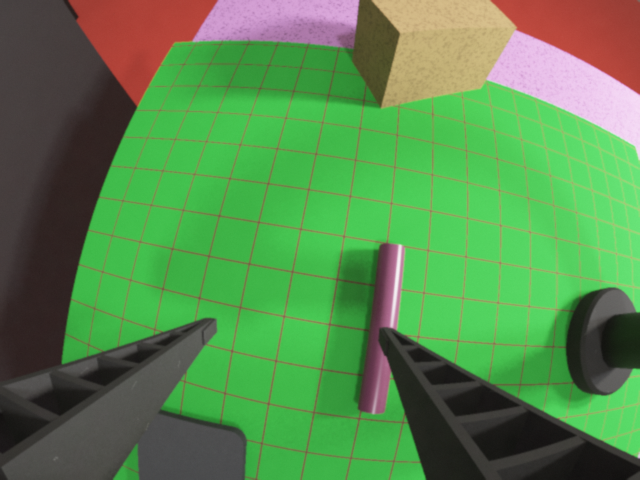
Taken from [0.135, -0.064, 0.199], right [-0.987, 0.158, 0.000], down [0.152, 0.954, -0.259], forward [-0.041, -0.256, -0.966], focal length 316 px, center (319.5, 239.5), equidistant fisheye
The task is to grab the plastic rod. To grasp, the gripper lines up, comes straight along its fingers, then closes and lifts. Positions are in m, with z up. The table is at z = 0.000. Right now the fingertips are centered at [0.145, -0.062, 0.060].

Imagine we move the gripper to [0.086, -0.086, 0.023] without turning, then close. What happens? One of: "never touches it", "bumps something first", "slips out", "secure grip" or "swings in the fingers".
never touches it
